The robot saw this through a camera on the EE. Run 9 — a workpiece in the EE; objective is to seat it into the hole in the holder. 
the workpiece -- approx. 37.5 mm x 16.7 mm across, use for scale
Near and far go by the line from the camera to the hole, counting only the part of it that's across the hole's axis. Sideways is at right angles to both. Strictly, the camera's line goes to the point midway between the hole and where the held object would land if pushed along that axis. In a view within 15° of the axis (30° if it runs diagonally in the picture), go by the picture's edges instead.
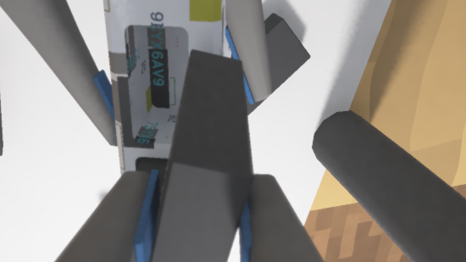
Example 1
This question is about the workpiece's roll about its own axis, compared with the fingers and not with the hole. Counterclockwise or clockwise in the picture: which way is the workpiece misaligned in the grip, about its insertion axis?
clockwise
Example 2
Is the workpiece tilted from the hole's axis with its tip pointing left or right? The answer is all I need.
left
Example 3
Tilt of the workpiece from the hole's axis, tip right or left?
left
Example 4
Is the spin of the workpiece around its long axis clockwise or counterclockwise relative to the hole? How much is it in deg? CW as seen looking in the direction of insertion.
clockwise, 12°
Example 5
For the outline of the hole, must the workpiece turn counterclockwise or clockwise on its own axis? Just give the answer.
counterclockwise
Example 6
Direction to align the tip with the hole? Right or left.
left
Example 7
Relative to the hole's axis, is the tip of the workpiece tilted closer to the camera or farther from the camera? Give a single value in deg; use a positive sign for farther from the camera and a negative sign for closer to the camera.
3
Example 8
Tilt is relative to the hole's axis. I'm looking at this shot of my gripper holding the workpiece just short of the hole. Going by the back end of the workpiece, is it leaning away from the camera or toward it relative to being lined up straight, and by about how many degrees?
Toward the camera, 3°
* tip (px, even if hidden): (204, 108)
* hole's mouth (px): (158, 88)
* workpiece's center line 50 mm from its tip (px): (197, 185)
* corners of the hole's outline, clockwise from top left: (123, 24), (188, 27), (190, 145), (133, 142)
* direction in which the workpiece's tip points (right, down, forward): [0.03, -0.52, 0.85]
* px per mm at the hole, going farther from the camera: 2.8
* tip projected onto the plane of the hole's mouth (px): (205, 105)
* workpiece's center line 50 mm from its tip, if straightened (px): (179, 189)
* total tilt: 6°
